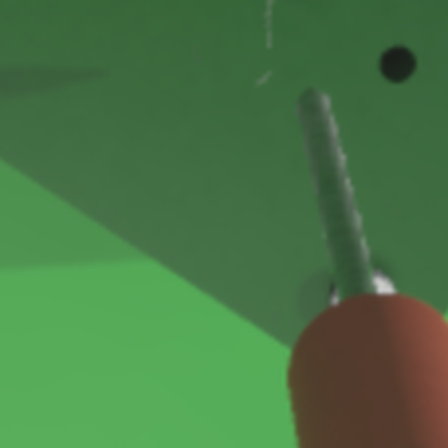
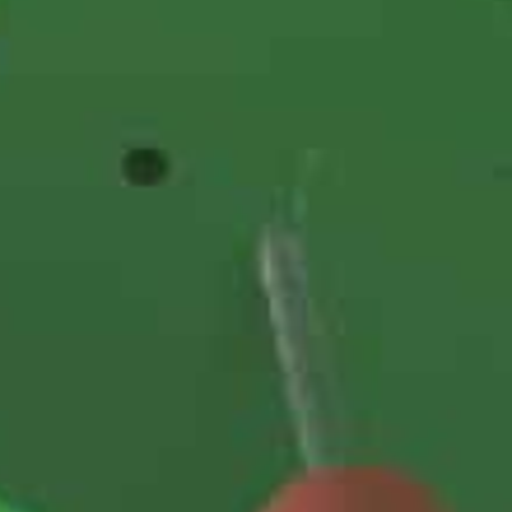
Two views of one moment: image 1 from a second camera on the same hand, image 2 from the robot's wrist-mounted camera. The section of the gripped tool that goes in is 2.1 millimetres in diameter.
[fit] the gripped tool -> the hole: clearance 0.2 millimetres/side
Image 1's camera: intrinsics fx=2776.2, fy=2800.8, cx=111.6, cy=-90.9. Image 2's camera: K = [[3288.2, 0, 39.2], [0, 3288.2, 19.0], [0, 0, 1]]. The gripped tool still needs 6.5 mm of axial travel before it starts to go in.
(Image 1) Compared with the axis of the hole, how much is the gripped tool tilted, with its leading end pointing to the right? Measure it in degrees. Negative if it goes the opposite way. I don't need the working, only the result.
4
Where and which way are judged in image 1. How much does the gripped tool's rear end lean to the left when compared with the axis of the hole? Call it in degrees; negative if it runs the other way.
4
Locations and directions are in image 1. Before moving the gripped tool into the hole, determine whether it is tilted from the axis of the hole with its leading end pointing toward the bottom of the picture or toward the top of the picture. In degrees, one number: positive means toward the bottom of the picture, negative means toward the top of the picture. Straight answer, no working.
-7
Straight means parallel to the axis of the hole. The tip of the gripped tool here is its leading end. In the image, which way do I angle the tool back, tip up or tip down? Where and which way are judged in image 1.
Tip down
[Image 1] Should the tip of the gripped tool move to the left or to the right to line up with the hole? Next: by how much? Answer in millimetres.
6.9 mm right
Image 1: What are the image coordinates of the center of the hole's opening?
(397,64)
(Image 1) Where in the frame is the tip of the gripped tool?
(308,88)
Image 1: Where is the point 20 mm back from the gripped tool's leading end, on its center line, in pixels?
(338,212)
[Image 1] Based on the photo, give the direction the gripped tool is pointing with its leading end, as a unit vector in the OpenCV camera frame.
[-0.02, -0.29, 0.96]
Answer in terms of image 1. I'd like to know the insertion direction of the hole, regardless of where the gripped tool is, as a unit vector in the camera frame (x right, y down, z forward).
[-0.09, -0.16, 0.98]
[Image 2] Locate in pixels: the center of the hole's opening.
(146,166)
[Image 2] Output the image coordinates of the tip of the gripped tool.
(272,225)
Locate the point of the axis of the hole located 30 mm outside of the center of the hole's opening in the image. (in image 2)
(129,452)
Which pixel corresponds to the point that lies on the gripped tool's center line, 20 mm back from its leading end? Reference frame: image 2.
(307,371)
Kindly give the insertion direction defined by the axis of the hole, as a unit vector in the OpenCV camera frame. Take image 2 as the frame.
[0.06, -0.41, 0.91]
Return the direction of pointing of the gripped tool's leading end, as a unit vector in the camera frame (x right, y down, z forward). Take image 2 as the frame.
[-0.02, -0.29, 0.96]
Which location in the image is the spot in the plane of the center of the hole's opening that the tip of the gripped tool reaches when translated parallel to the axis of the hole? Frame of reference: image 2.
(271,171)
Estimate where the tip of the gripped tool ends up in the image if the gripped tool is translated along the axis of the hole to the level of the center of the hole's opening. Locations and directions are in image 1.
(293,65)
